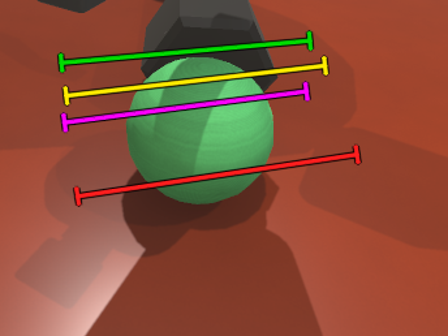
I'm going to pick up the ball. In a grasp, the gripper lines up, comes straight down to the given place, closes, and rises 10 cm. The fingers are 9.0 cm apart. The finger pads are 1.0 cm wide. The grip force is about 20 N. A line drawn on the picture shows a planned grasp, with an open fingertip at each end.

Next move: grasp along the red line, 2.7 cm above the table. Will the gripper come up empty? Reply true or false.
true
